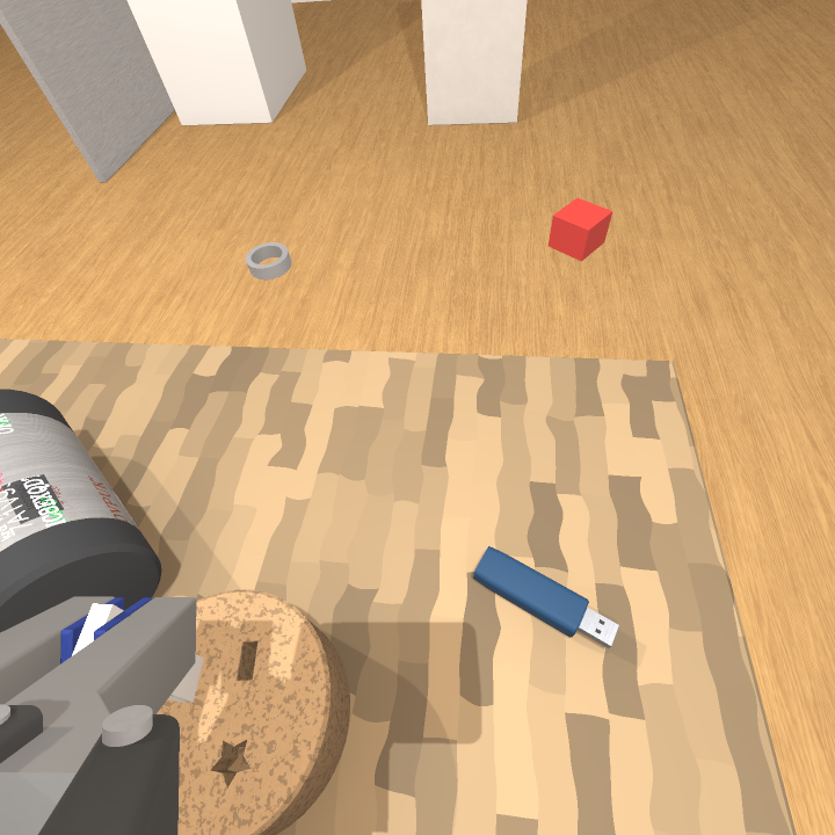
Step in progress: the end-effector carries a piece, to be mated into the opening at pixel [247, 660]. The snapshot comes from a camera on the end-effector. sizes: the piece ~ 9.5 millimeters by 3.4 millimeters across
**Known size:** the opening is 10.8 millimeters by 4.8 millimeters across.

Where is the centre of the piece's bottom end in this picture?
(191,679)
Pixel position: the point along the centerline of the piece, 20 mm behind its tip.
(158,664)
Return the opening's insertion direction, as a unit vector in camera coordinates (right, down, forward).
[0.08, 0.59, 0.81]
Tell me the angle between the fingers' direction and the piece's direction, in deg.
37
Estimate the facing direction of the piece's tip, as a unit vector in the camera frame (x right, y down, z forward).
[-0.02, 0.60, 0.80]
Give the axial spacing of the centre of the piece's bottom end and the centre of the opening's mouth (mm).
32
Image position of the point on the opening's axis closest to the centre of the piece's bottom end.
(201,638)
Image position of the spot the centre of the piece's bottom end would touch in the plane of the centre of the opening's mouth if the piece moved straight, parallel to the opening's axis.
(240,695)
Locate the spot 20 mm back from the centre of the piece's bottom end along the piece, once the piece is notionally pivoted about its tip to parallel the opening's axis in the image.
(148,666)
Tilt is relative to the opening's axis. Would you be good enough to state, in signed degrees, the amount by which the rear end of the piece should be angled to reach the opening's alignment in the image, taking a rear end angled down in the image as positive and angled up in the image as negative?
+3°
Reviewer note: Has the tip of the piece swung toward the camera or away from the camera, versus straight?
The tip has swung 5° away from the camera.
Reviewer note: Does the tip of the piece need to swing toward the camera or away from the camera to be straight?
The tip needs to swing 5° toward the camera.
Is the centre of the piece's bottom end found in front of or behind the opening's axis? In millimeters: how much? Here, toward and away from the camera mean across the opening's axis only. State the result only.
3 mm in front
